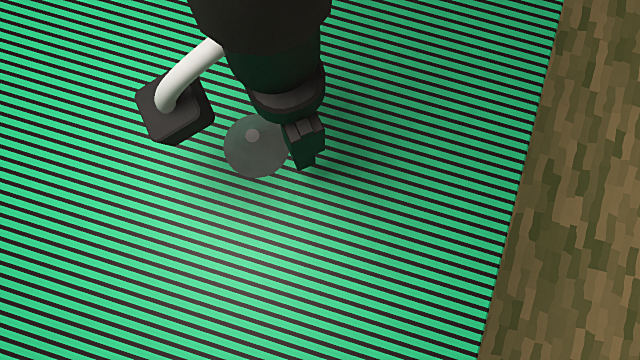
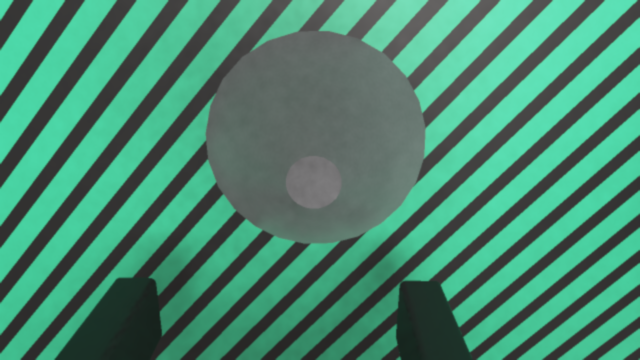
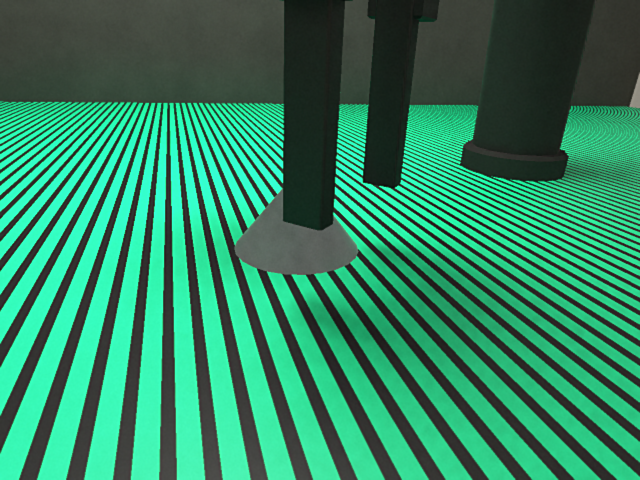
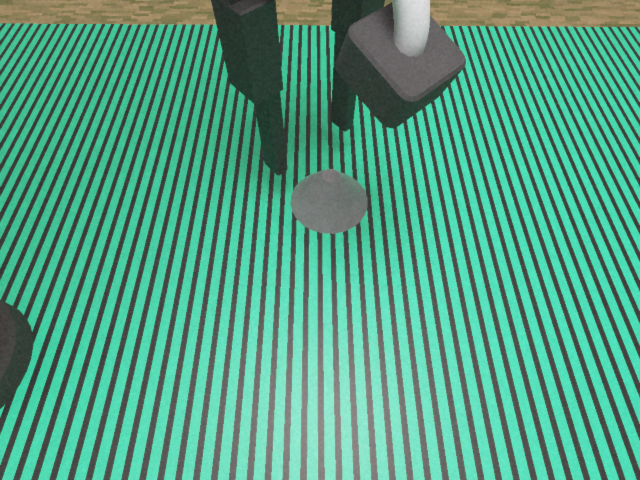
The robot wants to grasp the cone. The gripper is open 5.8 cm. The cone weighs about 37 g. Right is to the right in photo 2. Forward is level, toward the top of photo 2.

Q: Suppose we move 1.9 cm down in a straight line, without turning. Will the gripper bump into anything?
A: No.
